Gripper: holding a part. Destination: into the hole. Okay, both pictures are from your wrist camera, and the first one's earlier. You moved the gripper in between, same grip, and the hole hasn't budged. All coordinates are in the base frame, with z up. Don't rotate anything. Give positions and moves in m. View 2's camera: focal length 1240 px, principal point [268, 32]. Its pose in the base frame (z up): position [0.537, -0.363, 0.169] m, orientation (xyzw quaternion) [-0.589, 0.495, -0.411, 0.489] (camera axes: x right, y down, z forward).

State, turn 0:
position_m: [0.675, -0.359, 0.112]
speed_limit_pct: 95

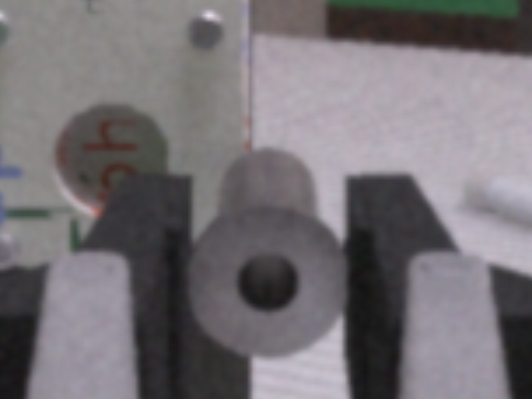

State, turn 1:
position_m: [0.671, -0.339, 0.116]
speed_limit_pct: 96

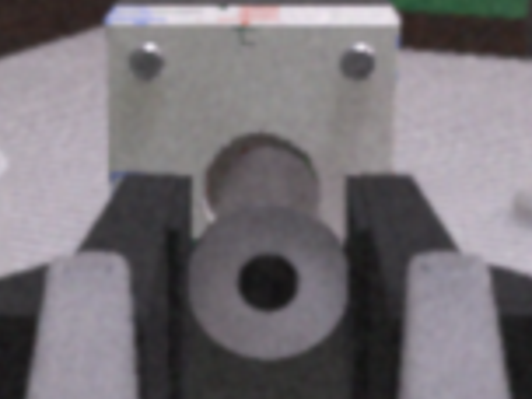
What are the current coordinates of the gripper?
[0.671, -0.339, 0.116]
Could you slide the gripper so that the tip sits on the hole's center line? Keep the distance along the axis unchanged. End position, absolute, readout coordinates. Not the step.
[0.671, -0.338, 0.116]
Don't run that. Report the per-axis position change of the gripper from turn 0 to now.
[-0.004, 0.020, 0.004]
